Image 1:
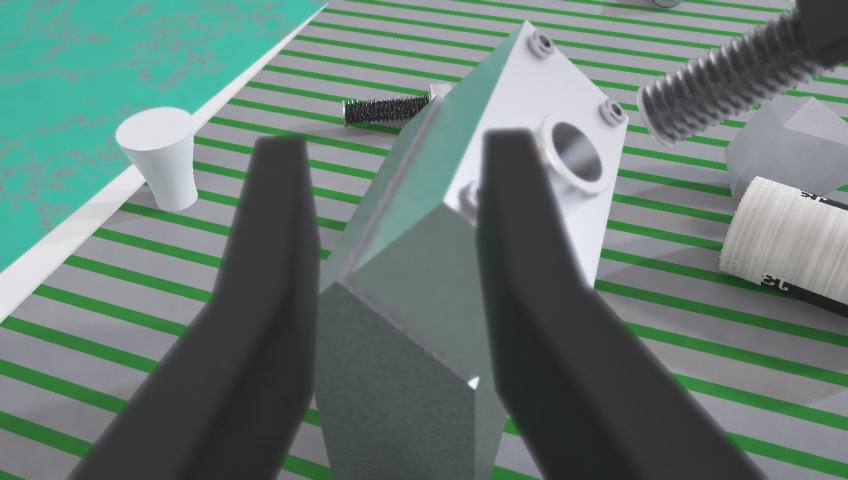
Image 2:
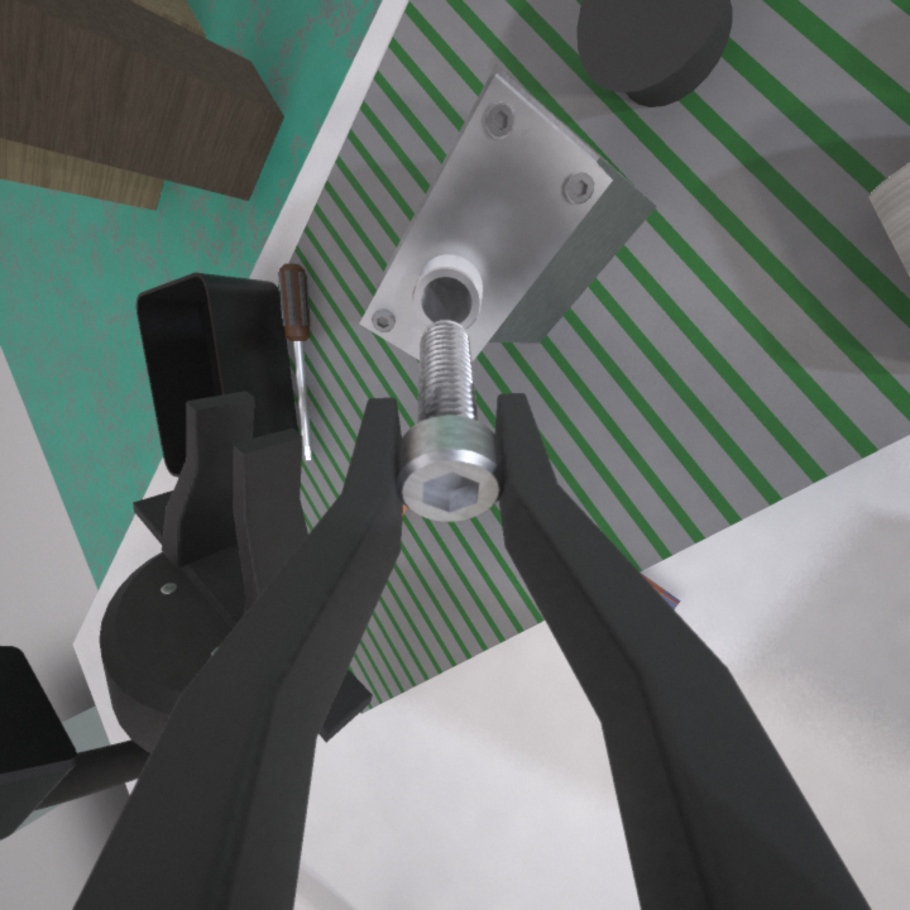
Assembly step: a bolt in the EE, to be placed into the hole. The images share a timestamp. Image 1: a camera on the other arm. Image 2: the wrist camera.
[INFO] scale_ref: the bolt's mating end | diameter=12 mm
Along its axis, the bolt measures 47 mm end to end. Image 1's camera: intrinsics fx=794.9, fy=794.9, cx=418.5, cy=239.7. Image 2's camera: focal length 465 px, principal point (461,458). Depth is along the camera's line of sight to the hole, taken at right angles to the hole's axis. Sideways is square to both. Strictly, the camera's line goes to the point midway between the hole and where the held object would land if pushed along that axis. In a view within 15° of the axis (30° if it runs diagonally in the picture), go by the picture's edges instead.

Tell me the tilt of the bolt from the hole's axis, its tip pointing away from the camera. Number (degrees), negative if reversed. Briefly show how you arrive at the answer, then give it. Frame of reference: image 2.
Tip at (444,341)
30 mm back along its center line: (448,426)
If it were straight, that would be at (429,413)
The difference has a component of 9.7 px further from the camera
At about 4.23 px/mm, that's 9.7 / 4.23 = 2.3 mm
Its rear end leans asin(2.3 / 30) = 4° that way, so its tip points nearer to the camera
=> -4
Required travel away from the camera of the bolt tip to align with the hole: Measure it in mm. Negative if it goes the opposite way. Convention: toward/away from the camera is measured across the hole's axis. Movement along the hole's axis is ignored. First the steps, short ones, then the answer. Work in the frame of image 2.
Image 2: tip at (444,341), hole at (446,302)
Image 1: tip at (654,116), hole at (577,151)
Let g be the gap along the axis, d the offset away from image 2's camera, and s the offset to the right in image 2
s ≈ 1.7 mm
In image 2 it looks 8.6 mm out along the axis: 0.38 g + 0.92 d - 0.02 s = 8.6
In image 1 it looks 14.0 mm out along the axis: 0.87 g - 0.37 d + 0.32 s = 14.0
Solving: g = 16.6 mm, d = 2.5 mm
=> -2.5
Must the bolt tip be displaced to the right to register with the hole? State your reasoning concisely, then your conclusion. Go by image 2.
Tip at (444,341), hole at (446,302)
Gap along the axis ≈ 16.4 mm
Pushed straight in, it lands at (451,313)
Its miss has a component of 6.7 px to the right
Scale that way ≈ 3.82 px/mm
Offset = 6.7 / 3.82 = 1.8 mm
=> No
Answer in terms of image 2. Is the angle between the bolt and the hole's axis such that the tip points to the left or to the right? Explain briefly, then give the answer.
Tip at (444,341)
30 mm back along its center line: (448,426)
If it were straight, that would be at (429,413)
The difference has a component of 21.7 px to the right
At about 5.24 px/mm, that's 21.7 / 5.24 = 4.1 mm
Its rear end leans asin(4.1 / 30) = 8° that way, so its tip points to the left
=> Left
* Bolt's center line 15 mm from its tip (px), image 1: (737,76)
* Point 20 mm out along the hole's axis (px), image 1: (662,89)
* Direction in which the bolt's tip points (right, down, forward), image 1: [-0.69, 0.34, 0.64]
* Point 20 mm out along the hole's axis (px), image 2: (438,336)
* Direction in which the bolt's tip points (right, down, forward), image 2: [-0.05, -0.72, 0.69]
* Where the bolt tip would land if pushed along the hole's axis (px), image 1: (585,165)
